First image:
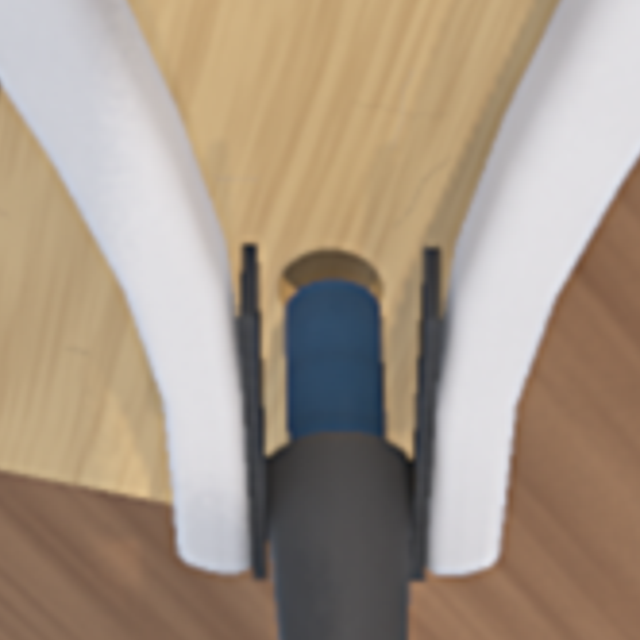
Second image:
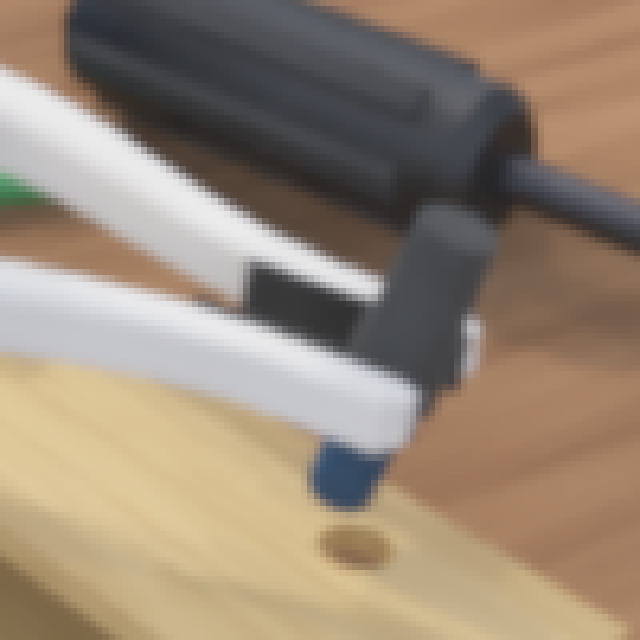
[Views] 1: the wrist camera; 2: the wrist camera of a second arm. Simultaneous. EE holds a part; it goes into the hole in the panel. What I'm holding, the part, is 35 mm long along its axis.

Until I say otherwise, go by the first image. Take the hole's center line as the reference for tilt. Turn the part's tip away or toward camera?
away
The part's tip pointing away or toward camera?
toward
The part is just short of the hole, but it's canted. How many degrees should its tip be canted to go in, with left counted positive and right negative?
-2°
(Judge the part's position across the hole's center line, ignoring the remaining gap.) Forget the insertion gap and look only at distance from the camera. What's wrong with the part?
Too close to the camera.
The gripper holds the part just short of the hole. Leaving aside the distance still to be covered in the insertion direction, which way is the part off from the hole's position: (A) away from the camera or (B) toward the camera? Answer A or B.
B
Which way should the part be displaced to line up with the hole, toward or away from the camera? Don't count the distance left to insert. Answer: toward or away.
away
